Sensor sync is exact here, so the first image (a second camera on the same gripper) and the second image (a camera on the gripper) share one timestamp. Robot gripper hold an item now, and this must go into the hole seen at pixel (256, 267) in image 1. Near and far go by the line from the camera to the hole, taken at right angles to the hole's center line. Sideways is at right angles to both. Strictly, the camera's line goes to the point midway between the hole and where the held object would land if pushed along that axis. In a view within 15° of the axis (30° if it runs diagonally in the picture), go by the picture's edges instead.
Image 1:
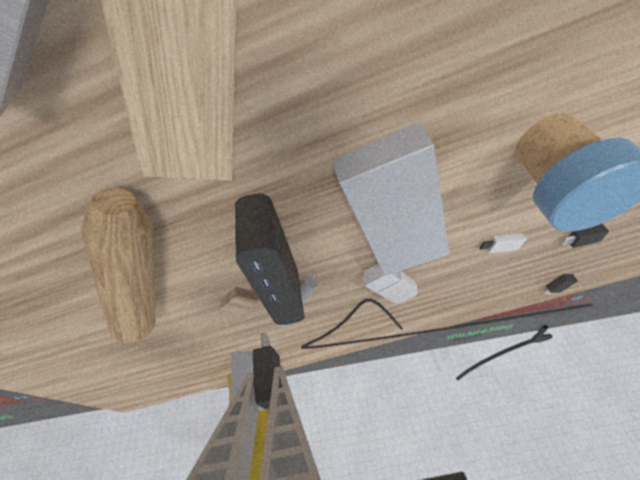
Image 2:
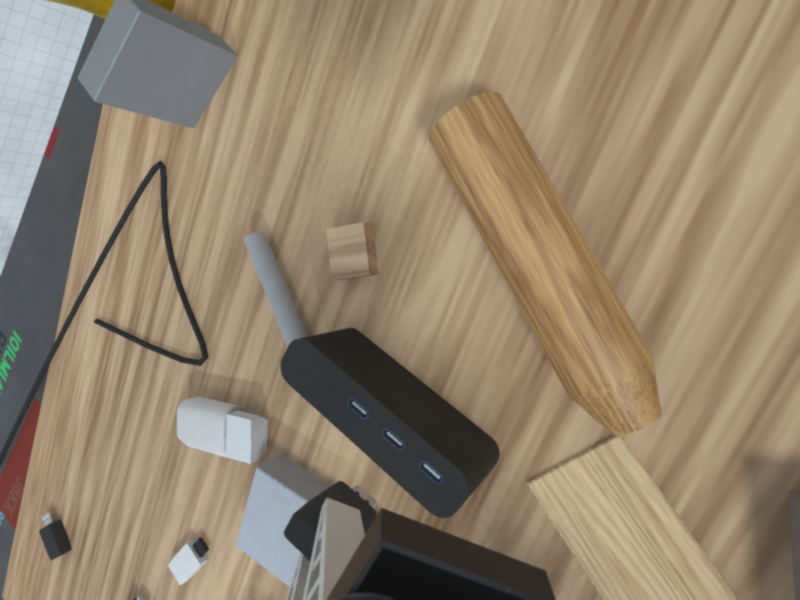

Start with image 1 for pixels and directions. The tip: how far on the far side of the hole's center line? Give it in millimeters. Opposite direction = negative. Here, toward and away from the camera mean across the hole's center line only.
6.7
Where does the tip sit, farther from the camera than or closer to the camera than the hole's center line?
Farther
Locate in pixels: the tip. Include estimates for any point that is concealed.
(265, 336)
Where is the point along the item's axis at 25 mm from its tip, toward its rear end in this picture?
(269, 397)
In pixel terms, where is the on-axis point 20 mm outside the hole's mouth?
(259, 305)
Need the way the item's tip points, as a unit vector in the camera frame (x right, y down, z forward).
[-0.15, -0.77, 0.62]
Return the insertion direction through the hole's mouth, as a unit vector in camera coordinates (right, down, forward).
[-0.15, -0.77, 0.62]
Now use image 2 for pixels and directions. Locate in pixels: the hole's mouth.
(430, 472)
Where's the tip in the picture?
(366, 495)
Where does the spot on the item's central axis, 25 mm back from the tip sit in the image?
(313, 536)
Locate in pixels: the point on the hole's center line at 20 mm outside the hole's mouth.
(403, 496)
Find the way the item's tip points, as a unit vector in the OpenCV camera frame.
[0.46, -0.07, 0.89]
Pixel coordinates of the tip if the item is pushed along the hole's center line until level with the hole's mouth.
(414, 458)
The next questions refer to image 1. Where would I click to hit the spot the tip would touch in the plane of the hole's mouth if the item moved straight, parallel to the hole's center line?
(261, 274)
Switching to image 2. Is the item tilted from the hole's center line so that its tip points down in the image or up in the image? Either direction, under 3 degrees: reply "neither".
neither
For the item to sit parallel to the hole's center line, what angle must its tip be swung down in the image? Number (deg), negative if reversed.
0
